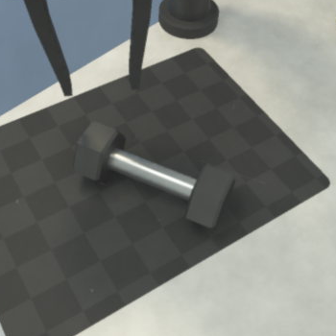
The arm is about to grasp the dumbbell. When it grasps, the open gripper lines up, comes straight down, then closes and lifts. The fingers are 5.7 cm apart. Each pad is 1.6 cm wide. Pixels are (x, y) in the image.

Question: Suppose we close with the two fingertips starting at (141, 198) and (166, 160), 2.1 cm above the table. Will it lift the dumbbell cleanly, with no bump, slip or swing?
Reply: Yes.
